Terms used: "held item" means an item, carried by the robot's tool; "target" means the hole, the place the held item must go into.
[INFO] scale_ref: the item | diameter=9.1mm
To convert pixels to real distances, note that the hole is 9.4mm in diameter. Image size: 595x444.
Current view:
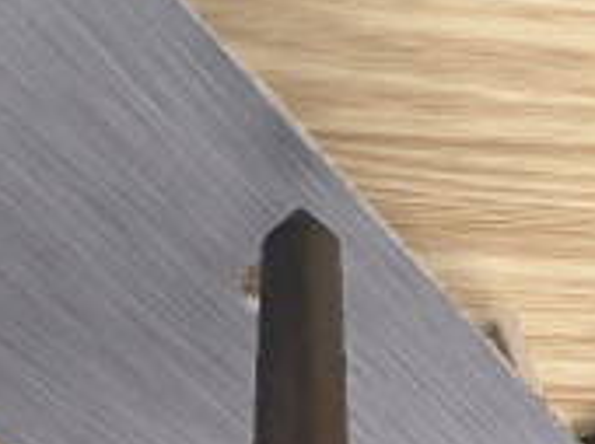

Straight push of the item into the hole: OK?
No. Swing the item's tail end 5° right, pivoting on its tip. Move the item 3.6 mm left and 15.5 mm farther from the camera. Then push it straight in.

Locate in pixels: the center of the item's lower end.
(301,214)

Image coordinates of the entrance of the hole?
(278,287)

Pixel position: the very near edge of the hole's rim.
(275,261)

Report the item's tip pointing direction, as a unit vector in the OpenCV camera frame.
[0.00, -0.59, 0.81]

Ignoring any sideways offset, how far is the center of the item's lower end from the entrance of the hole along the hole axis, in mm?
3.6 mm

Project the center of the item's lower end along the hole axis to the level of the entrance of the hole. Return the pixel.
(298,193)

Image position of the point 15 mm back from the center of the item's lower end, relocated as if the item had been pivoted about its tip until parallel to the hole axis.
(312,312)
